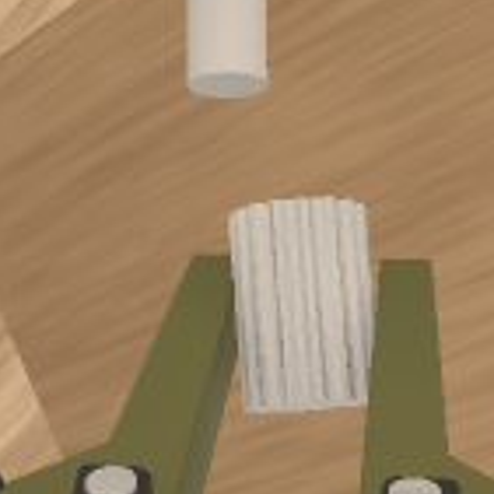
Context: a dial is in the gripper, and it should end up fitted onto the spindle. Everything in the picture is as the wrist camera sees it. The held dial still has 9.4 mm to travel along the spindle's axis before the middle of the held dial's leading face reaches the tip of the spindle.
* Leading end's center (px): (297, 212)
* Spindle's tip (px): (227, 85)
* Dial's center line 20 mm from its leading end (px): (311, 384)
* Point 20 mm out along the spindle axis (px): (229, 274)
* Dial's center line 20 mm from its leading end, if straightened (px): (301, 384)
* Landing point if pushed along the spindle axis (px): (295, 135)
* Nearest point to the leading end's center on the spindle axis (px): (227, 172)
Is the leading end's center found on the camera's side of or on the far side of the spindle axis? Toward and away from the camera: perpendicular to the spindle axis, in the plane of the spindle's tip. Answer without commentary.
Far side
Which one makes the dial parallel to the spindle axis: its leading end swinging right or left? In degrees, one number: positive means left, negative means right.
-3.1
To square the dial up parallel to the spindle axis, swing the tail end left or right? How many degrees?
Left, 3.1 deg
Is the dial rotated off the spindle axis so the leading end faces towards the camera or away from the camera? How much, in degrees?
Towards, 1.3 deg
